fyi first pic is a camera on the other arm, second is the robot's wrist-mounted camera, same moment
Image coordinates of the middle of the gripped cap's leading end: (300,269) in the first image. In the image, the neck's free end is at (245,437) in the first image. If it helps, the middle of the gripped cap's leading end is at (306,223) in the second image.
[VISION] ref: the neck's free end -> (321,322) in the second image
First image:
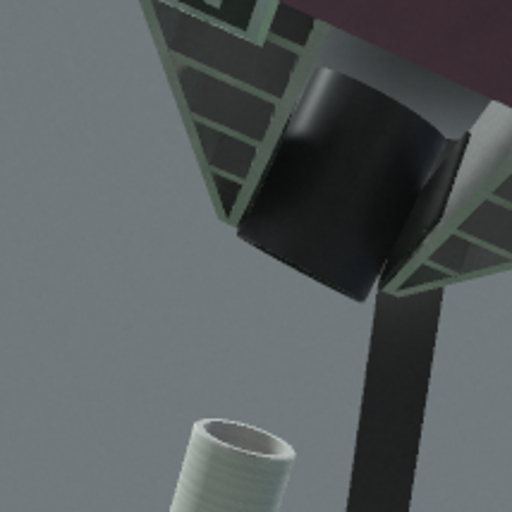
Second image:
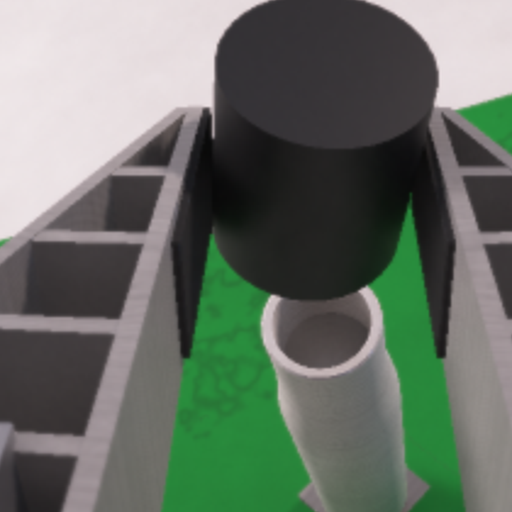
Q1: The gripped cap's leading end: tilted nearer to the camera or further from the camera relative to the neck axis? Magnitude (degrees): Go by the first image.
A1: Nearer, 10 degrees
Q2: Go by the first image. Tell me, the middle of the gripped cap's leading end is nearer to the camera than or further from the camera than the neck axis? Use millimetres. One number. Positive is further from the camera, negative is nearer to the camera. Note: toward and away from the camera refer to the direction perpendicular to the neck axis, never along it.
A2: 1
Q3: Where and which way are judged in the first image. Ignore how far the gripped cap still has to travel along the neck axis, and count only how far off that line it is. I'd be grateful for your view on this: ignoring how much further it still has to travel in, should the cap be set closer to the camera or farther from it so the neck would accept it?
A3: closer
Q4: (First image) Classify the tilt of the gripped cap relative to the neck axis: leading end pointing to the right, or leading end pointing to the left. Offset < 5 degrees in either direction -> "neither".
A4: Left
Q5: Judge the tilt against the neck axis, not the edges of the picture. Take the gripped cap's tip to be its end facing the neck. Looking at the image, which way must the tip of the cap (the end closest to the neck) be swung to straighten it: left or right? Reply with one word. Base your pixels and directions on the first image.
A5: right
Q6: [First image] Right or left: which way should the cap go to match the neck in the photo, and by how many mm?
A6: Left, 1 mm
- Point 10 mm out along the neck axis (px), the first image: (260,386)
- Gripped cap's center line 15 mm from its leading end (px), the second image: (316,150)
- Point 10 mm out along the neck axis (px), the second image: (315,297)
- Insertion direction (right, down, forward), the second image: [0.10, 0.59, 0.80]
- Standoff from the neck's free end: 32 mm
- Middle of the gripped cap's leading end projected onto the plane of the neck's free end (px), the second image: (327,314)
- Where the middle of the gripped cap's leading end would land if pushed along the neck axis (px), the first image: (250,437)
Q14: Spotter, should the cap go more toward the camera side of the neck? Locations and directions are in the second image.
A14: Yes
